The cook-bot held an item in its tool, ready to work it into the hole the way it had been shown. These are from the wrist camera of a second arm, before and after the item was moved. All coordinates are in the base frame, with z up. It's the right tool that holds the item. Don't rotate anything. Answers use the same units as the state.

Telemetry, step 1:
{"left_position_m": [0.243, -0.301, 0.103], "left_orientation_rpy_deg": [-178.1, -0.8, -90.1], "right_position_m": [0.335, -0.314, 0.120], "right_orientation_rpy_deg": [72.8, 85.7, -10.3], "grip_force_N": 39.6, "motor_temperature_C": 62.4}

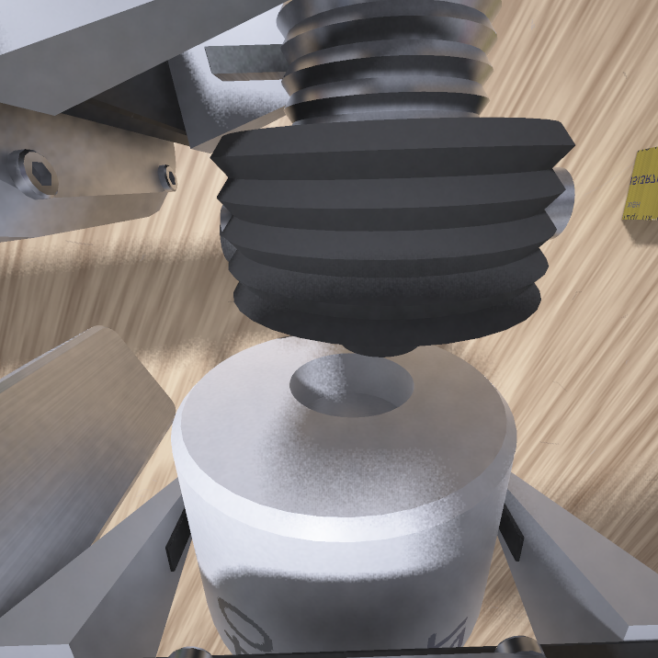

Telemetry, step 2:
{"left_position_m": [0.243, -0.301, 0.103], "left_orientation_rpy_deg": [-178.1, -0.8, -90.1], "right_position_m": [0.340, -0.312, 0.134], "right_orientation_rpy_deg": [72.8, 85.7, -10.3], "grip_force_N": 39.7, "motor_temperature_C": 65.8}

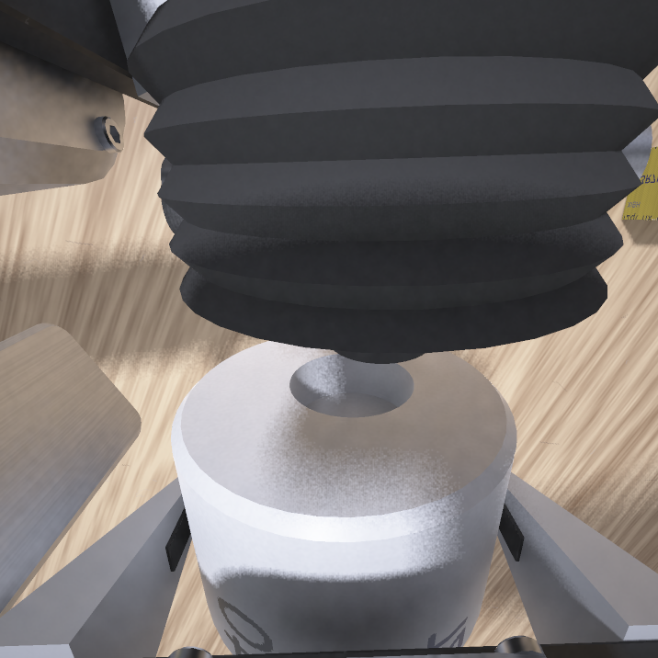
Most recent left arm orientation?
[-178.1, -0.8, -90.1]
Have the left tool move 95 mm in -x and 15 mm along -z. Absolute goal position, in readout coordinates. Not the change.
[0.148, -0.301, 0.088]
